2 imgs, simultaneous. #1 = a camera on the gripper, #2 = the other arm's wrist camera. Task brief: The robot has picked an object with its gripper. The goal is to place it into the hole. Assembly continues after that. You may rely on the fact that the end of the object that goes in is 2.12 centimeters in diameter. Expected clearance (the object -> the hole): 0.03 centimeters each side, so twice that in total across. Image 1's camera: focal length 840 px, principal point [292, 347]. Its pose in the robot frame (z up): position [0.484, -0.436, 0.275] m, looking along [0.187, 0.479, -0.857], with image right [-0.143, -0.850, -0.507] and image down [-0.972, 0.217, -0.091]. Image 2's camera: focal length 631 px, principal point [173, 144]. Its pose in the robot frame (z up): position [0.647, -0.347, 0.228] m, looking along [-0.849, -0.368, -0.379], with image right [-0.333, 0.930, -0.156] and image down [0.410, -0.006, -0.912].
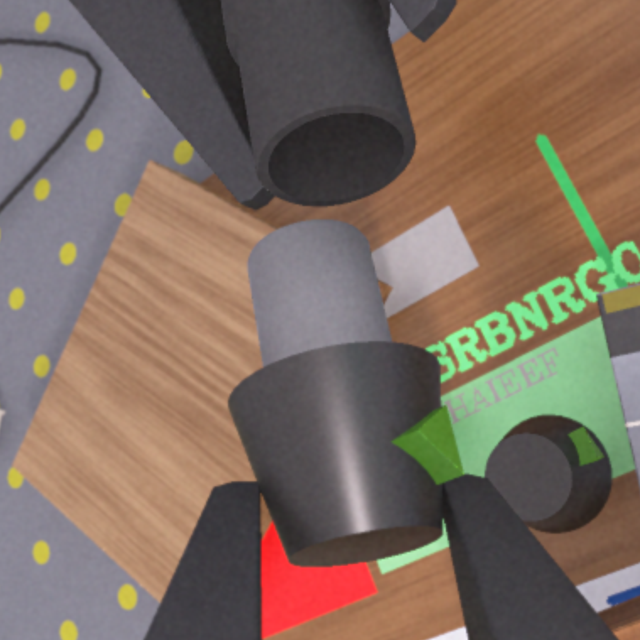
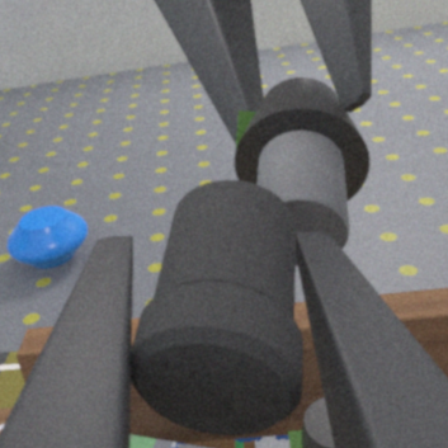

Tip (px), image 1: [307, 253]
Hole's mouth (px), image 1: [336, 160]
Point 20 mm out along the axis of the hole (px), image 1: [358, 267]
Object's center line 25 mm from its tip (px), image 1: [333, 386]
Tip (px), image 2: [301, 234]
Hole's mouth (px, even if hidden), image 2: [234, 226]
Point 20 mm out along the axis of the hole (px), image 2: [241, 167]
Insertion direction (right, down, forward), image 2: [-0.17, 0.59, -0.79]
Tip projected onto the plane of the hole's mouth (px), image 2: [300, 257]
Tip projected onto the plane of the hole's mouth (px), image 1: [301, 219]
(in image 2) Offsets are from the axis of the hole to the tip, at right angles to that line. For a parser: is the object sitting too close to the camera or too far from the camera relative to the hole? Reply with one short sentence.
It is too far from the camera.
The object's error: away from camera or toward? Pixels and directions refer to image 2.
Away from the camera.
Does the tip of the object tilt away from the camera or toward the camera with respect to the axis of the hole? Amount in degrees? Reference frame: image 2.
1° toward
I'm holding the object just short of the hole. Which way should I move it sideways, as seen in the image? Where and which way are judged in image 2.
Left.
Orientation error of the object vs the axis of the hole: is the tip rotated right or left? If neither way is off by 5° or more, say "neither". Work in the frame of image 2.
neither
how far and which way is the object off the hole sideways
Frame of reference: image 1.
7.6 mm left
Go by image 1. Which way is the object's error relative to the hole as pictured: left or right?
Left
